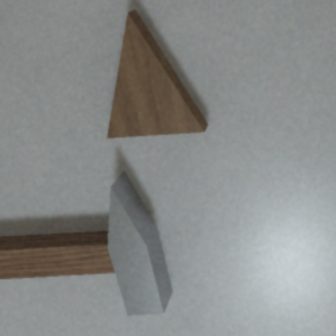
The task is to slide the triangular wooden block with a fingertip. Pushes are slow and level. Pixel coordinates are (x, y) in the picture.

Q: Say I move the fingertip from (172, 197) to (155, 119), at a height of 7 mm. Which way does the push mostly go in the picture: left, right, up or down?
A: up

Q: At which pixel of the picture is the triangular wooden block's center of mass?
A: (150, 94)

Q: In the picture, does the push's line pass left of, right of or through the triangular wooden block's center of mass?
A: Through it

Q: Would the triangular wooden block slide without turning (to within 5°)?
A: Yes
